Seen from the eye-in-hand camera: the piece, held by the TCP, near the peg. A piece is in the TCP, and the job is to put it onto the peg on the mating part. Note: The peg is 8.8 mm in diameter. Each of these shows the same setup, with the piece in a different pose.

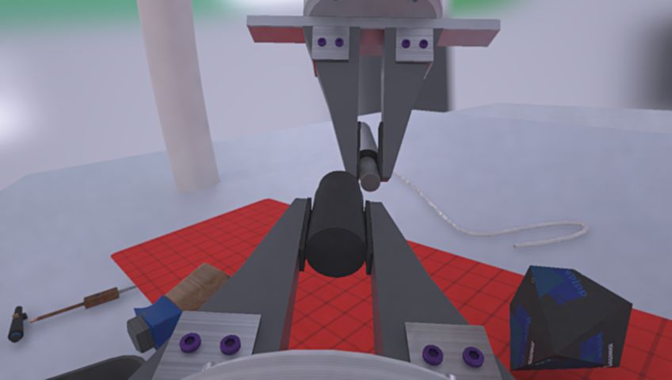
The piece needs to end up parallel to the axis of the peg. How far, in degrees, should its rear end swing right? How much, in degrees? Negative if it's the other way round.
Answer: 1
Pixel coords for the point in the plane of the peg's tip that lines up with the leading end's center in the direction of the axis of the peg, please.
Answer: [340, 179]
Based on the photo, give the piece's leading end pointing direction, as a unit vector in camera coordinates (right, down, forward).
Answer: [0.03, -0.46, 0.89]

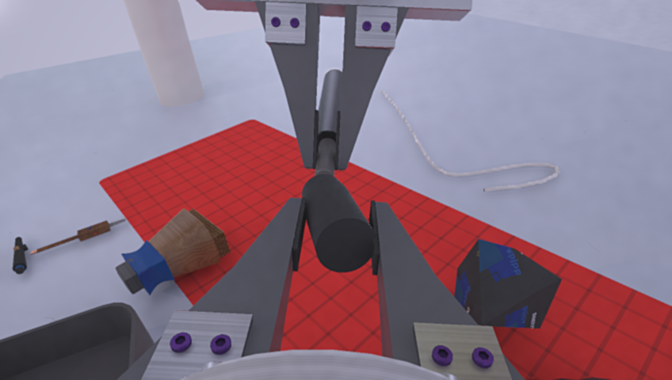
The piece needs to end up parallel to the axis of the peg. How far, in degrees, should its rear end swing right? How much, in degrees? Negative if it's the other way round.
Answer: -12
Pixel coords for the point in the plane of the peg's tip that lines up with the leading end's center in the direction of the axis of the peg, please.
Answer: [325, 168]
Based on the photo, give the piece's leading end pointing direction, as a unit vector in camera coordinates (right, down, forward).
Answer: [-0.20, -0.36, 0.91]

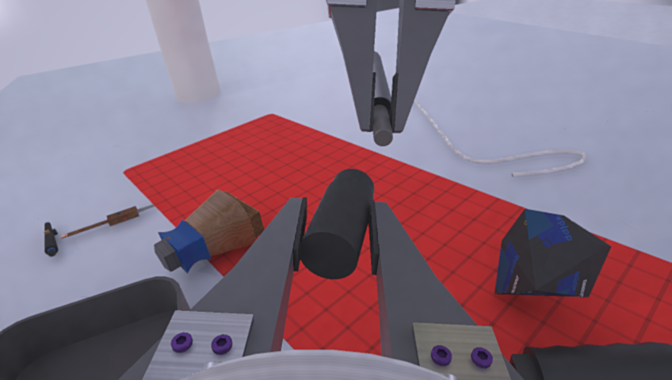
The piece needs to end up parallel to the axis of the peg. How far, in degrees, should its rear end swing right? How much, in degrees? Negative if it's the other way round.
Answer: 11
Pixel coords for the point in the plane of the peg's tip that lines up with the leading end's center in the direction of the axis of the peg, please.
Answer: [353, 151]
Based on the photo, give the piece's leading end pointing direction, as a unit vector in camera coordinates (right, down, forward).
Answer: [0.22, -0.51, 0.83]

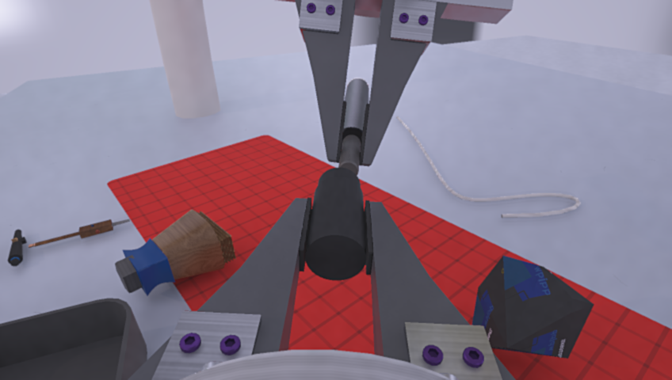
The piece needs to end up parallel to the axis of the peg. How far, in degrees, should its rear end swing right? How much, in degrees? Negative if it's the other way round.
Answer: -3
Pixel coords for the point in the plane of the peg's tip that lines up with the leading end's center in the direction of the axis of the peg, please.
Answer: [341, 171]
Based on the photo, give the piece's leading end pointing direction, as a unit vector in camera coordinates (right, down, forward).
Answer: [0.03, -0.54, 0.84]

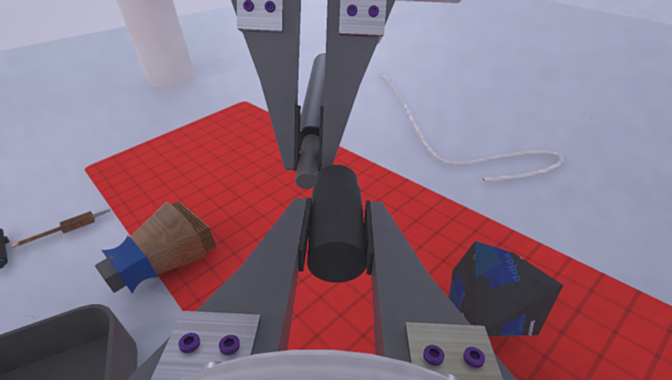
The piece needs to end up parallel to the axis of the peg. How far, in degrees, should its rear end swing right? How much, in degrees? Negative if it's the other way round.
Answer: -2
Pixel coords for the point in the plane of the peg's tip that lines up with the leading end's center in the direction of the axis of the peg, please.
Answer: [336, 176]
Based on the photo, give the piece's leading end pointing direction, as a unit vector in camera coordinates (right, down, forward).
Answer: [0.00, -0.61, 0.79]

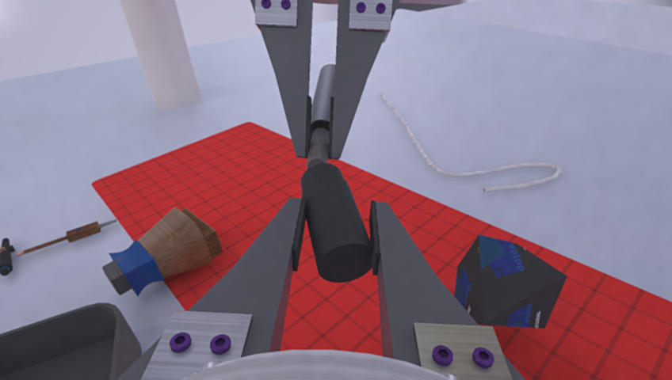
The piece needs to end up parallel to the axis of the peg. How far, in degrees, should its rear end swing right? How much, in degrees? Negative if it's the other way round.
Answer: -15
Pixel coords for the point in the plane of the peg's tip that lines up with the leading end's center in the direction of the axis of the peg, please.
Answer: [323, 162]
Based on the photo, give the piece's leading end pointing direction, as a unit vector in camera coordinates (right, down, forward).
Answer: [-0.21, -0.64, 0.74]

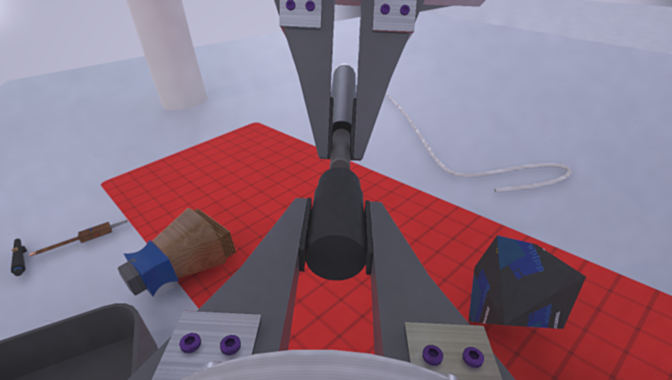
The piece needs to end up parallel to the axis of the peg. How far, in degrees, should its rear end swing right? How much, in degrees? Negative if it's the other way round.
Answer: 0
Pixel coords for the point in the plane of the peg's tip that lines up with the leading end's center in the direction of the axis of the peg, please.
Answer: [340, 167]
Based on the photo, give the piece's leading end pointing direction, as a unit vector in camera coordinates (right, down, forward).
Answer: [0.03, -0.54, 0.84]

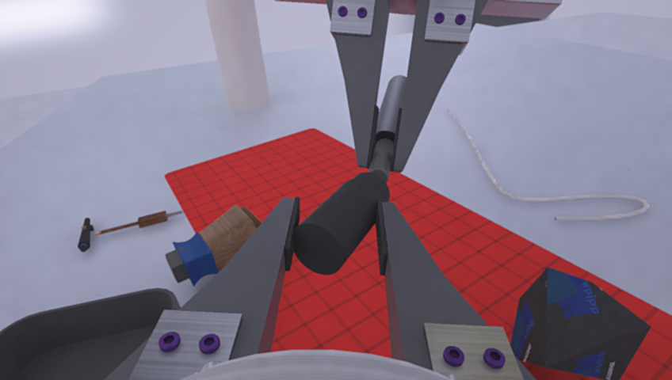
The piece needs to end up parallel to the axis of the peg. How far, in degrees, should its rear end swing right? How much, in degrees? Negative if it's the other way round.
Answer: 16
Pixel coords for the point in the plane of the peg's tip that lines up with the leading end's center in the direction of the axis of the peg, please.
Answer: [373, 178]
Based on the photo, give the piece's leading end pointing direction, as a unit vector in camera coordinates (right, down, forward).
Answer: [0.46, -0.42, 0.78]
